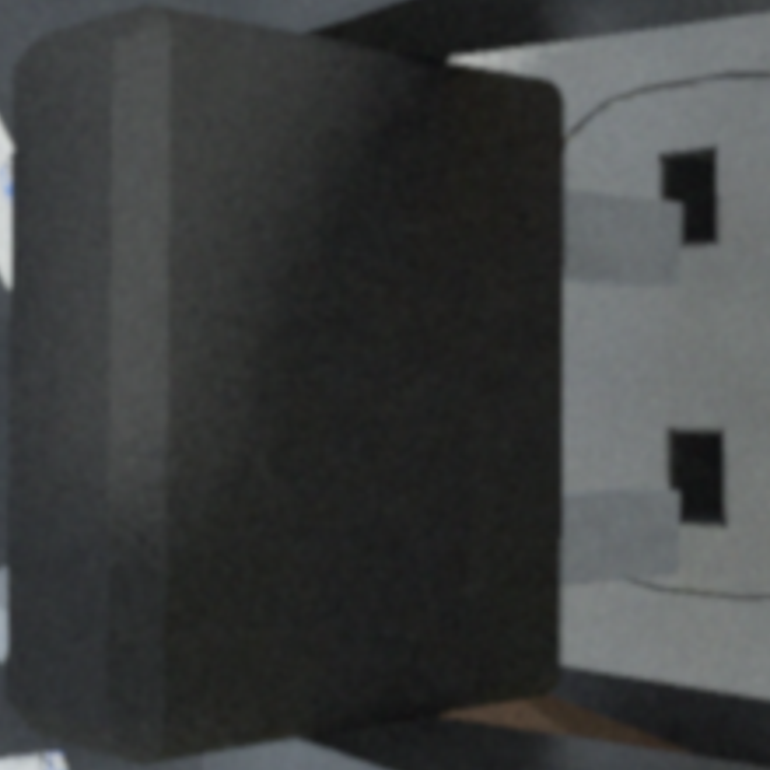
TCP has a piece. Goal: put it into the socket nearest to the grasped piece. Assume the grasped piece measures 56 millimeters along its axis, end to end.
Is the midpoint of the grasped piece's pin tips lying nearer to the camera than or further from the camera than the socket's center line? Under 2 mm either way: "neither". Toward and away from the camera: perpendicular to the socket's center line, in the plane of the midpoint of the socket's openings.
neither
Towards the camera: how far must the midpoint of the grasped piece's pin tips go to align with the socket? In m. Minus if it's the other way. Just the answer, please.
0.000
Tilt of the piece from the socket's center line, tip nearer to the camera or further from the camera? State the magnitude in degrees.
further, 1°
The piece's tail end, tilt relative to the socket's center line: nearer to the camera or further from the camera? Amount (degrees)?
nearer, 1°
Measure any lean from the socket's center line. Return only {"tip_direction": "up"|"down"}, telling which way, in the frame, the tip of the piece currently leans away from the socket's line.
{"tip_direction": "down"}
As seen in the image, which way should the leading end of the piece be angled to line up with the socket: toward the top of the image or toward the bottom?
top
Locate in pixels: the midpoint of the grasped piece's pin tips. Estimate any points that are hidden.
[661, 388]
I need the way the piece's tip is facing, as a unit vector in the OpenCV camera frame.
[0.78, 0.01, 0.63]
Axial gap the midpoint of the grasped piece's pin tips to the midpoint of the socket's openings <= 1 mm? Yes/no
no
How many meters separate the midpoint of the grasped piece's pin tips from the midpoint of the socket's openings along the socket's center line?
0.004 m
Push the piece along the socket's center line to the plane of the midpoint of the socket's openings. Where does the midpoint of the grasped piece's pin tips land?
[692, 386]
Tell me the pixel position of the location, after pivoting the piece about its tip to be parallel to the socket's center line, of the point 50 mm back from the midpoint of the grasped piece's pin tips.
[143, 420]
